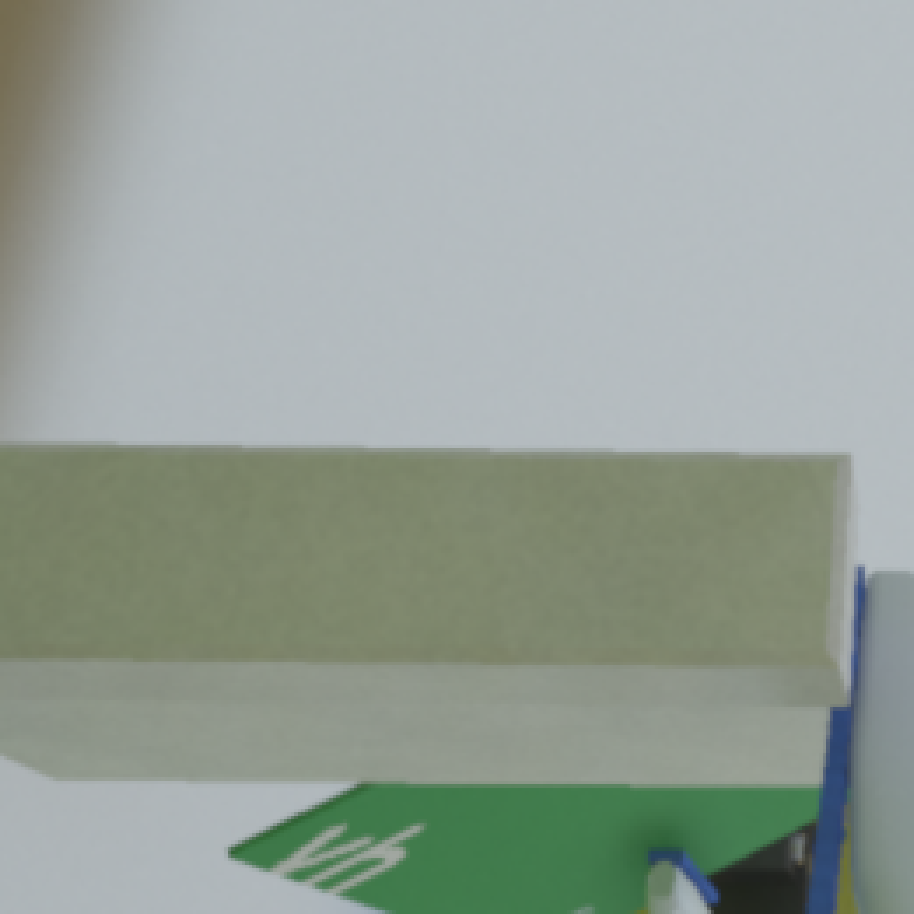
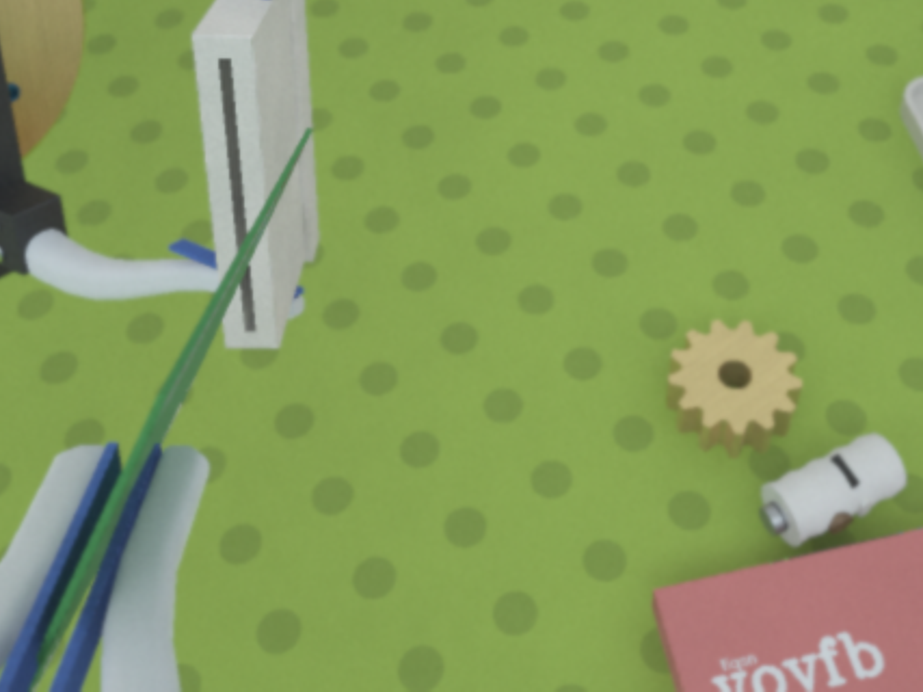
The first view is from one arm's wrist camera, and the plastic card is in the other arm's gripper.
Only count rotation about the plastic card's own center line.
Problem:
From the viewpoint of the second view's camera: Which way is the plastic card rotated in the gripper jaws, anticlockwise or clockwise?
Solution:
clockwise
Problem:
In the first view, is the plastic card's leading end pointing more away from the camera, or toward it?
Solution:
toward
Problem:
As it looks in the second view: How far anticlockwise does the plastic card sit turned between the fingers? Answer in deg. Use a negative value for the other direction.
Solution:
-26
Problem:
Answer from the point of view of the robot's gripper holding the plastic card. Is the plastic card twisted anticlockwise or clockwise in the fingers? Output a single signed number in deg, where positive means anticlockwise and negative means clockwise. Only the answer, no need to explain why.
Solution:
-26
